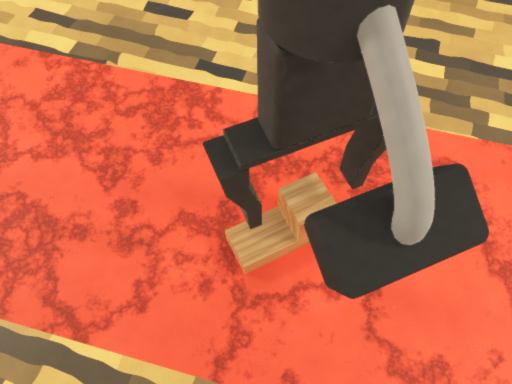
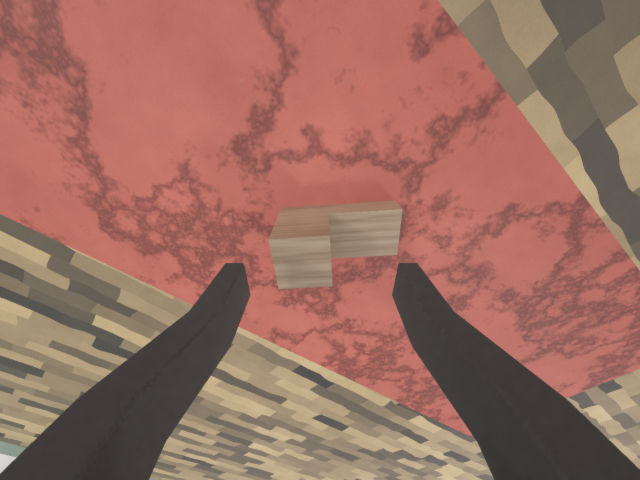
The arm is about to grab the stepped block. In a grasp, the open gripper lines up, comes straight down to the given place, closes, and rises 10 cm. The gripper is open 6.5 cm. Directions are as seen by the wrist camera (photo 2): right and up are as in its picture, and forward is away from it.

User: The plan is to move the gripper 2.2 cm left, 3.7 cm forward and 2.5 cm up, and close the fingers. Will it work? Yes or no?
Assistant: Yes

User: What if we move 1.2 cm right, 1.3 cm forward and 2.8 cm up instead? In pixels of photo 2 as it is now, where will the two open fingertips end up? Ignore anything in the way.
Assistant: [280, 218] and [411, 218]

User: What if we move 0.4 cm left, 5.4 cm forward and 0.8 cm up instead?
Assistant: [267, 253] and [363, 253]

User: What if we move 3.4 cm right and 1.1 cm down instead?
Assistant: [324, 305] and [471, 305]

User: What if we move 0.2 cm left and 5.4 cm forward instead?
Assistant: [269, 266] and [365, 266]

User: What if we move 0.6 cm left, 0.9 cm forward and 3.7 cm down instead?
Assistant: [240, 354] and [375, 354]

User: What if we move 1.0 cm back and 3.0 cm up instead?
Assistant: [239, 210] and [402, 209]
